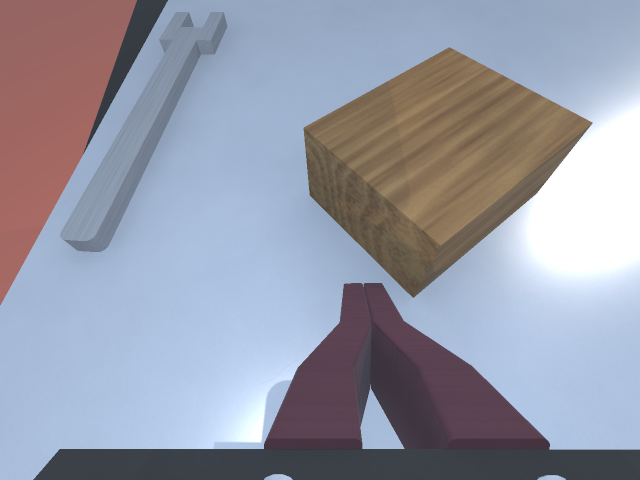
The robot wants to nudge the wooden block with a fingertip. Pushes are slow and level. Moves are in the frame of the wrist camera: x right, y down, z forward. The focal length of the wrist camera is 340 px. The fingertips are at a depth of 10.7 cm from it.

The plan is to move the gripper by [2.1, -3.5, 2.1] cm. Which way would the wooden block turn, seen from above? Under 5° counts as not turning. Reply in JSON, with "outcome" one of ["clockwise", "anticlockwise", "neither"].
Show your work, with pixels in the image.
The push goes from [362, 313] to [410, 208].
In the image, it goes mostly up.
The center of mass is at [432, 164]. Projected to the push's height, it's at [430, 170].
The push's line passes through the center of mass.
Pushing up, through the center of mass, slides it with almost no turn.
Answer: {"outcome": "neither"}

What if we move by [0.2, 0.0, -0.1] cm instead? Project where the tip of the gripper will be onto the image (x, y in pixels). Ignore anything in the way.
[370, 314]

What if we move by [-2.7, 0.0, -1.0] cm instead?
[271, 321]

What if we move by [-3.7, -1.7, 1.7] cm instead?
[255, 256]

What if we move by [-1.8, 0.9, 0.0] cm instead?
[305, 340]
